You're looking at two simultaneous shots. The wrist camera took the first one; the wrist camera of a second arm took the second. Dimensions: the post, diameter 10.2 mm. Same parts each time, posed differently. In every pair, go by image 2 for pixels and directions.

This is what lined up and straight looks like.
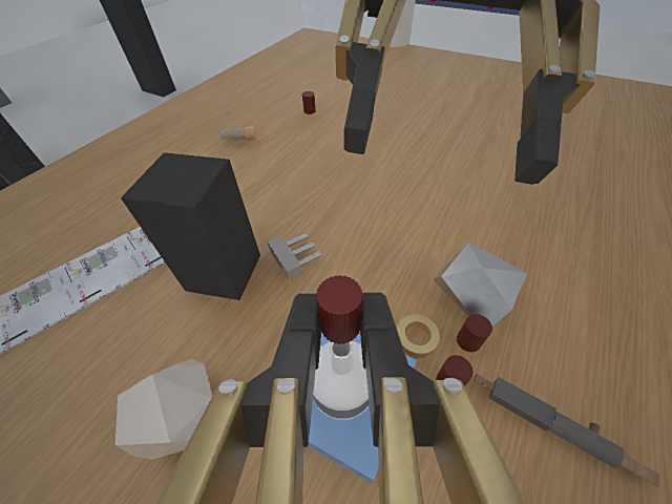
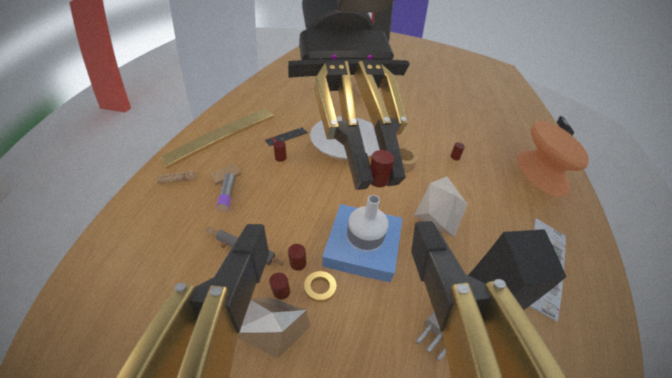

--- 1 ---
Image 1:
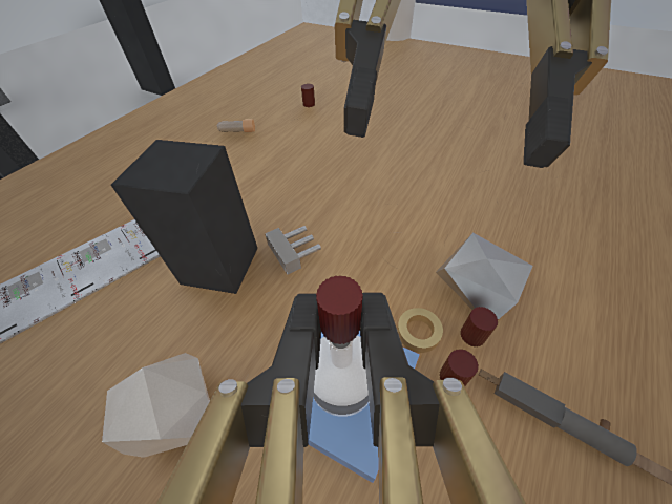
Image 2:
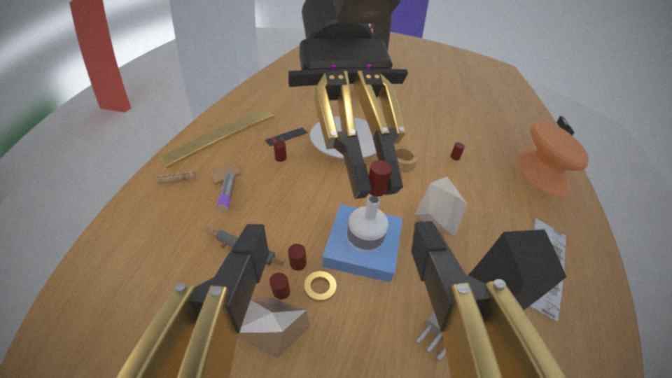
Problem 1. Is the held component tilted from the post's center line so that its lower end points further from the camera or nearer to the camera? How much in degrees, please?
0°

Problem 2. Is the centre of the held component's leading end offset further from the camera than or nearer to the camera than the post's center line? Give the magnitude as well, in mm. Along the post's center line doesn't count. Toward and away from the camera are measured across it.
0 mm
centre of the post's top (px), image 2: (374, 199)
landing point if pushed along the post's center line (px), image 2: (374, 199)

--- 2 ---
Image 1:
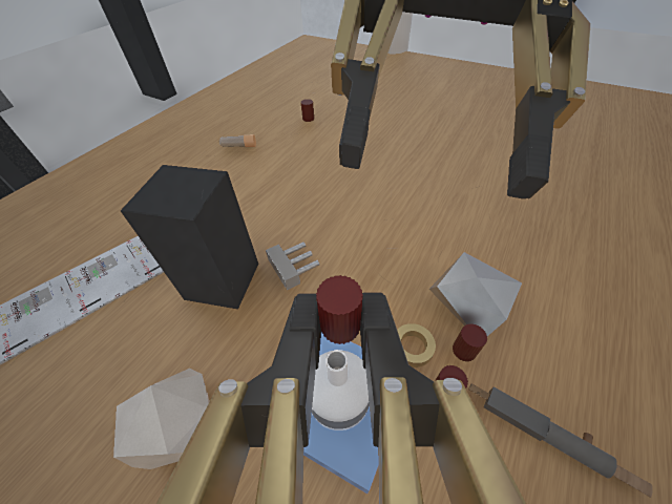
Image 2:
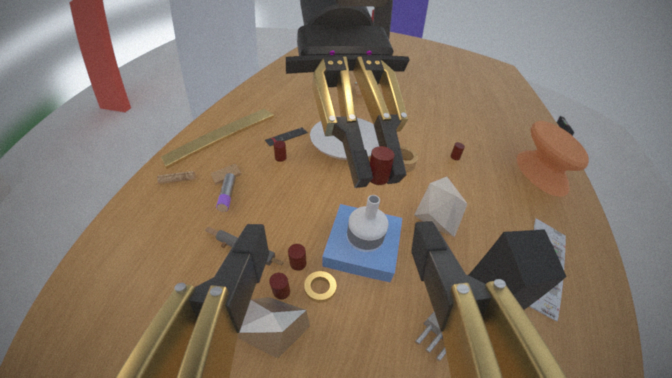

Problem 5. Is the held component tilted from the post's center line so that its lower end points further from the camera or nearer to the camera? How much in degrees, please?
0°

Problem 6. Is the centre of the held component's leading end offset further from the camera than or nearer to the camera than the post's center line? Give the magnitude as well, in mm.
4 mm nearer
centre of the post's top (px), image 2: (374, 199)
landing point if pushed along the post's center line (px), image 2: (372, 202)

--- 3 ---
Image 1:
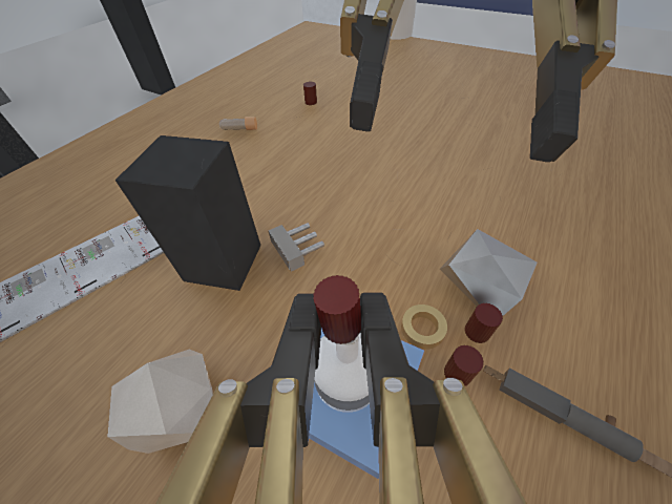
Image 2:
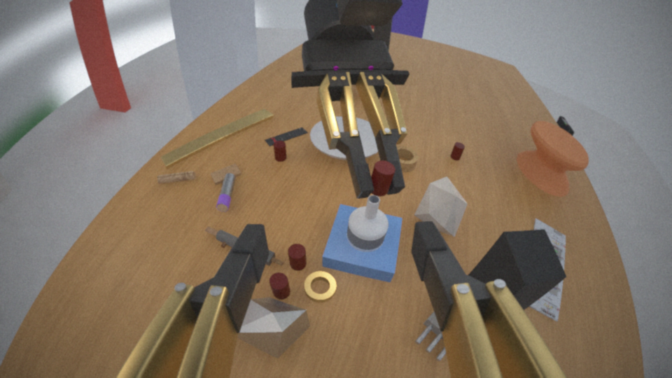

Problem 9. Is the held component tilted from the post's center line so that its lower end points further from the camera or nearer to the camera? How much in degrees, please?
2° nearer

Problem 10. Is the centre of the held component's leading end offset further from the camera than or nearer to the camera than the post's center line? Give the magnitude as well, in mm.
2 mm further
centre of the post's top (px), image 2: (374, 199)
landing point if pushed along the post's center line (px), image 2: (376, 197)
